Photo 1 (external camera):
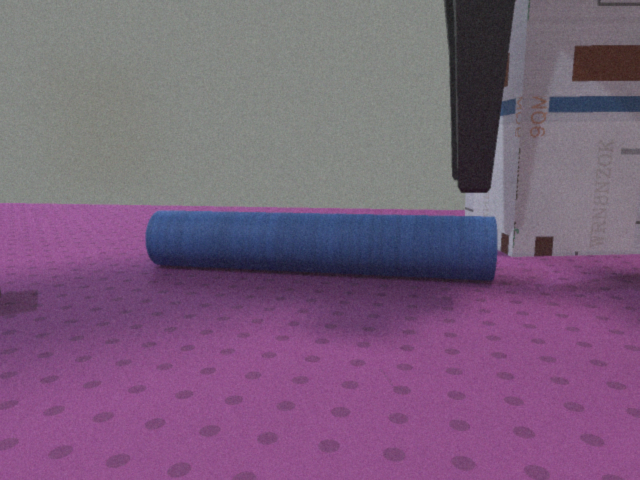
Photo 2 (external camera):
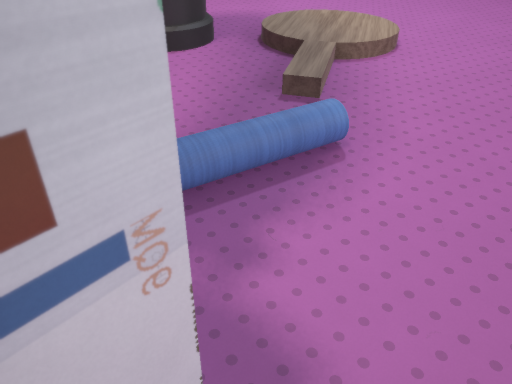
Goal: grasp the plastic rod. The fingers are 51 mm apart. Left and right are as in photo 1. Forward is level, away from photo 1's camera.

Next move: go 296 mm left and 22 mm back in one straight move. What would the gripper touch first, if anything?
Nothing
